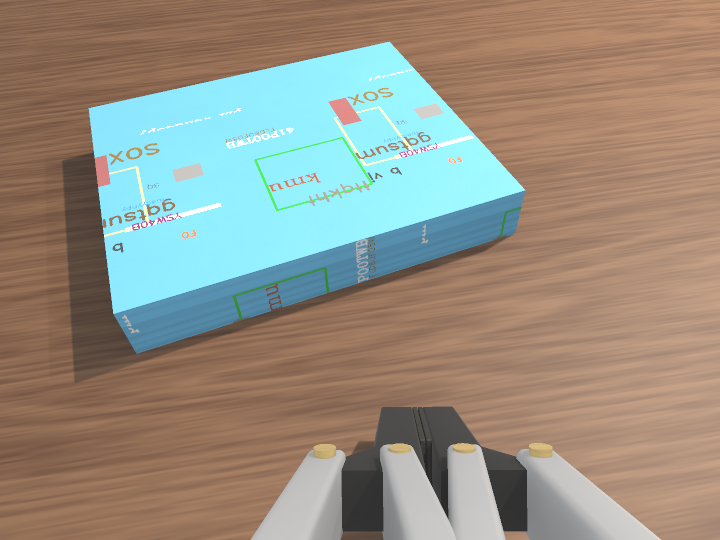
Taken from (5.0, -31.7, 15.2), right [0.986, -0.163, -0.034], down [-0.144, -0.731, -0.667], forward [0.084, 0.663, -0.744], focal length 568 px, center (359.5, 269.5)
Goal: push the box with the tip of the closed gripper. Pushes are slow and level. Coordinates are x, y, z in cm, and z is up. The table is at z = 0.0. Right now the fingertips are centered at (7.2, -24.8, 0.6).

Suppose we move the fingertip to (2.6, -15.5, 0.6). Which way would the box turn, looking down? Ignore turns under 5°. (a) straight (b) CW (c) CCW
b

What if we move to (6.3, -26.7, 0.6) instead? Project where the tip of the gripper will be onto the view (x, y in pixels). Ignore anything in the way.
(398, 504)

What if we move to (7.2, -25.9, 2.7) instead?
(432, 431)

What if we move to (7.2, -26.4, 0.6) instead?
(432, 489)
